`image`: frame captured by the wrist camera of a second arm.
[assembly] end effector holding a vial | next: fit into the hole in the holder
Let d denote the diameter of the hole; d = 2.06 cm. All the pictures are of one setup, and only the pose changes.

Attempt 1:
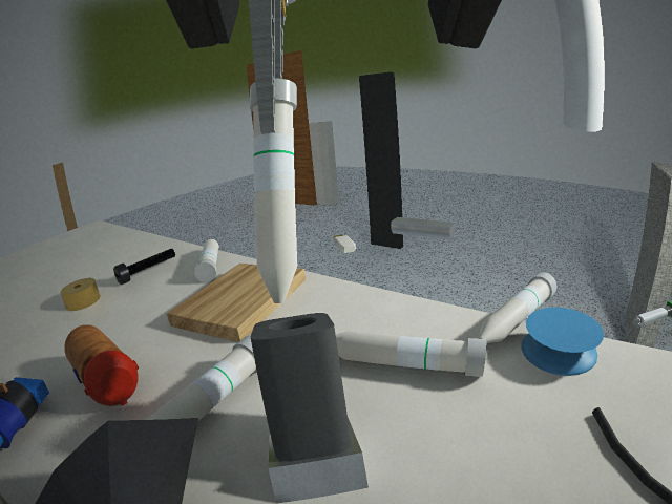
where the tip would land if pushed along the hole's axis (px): (282, 323)
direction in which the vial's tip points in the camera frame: [0.04, 1.00, 0.05]

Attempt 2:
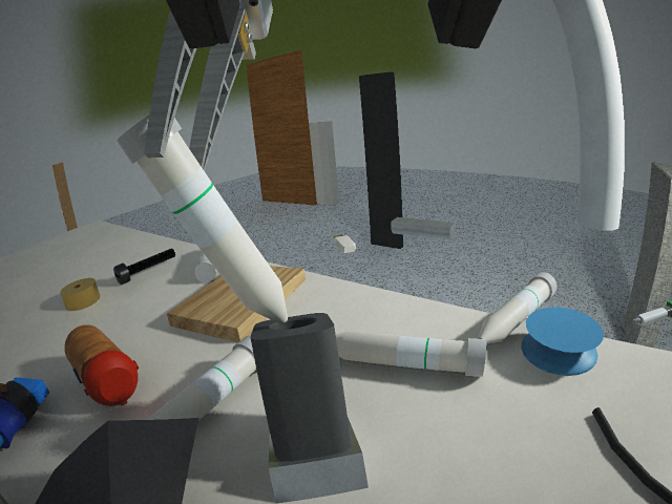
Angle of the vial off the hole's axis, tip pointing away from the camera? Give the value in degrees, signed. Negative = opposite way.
25
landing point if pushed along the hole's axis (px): (284, 325)
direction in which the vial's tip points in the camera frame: [0.45, 0.74, 0.49]

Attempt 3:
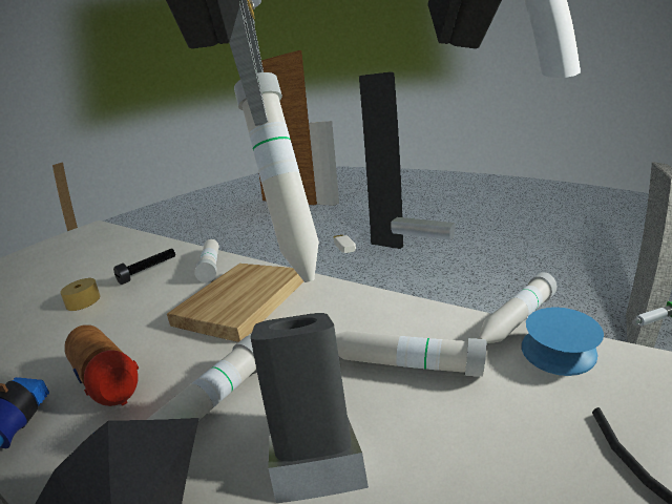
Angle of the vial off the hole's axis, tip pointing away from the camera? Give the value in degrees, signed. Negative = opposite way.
-1
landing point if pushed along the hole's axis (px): (314, 316)
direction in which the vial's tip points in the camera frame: [0.27, 0.96, 0.05]

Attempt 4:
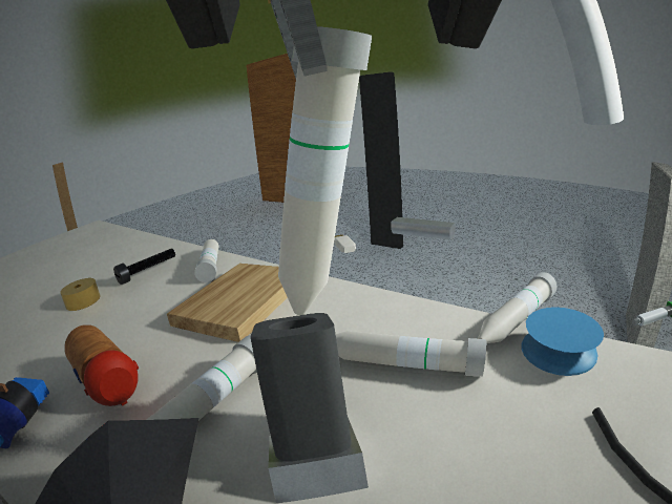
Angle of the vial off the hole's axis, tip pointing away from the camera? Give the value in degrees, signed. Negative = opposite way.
30
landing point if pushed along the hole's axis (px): (302, 333)
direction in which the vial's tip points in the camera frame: [-0.13, 0.85, 0.51]

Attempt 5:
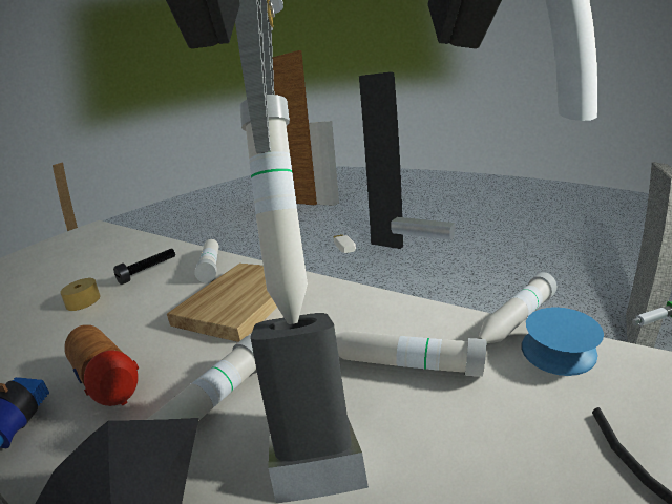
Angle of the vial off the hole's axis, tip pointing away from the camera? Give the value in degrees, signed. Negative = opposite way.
0
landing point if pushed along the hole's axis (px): (292, 323)
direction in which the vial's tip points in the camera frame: [0.14, 0.99, 0.06]

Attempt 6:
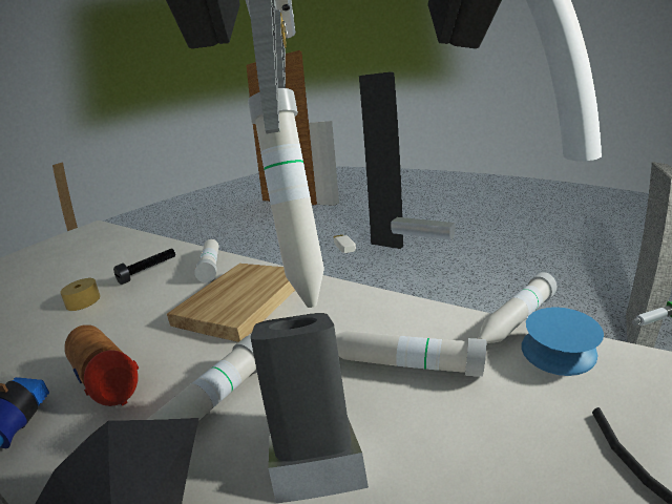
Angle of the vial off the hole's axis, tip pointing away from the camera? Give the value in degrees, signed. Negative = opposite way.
4
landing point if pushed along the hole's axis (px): (313, 315)
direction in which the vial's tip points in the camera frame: [0.19, 0.97, 0.13]
